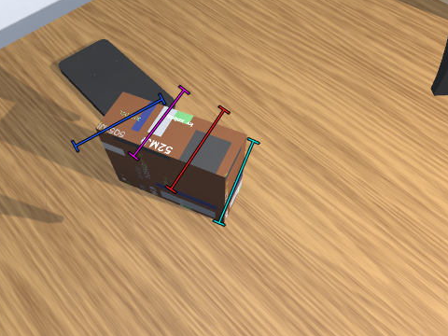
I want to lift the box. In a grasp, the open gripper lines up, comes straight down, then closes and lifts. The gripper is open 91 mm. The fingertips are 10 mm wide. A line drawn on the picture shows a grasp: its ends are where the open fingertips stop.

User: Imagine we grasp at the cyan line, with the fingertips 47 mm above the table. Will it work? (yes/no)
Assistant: yes
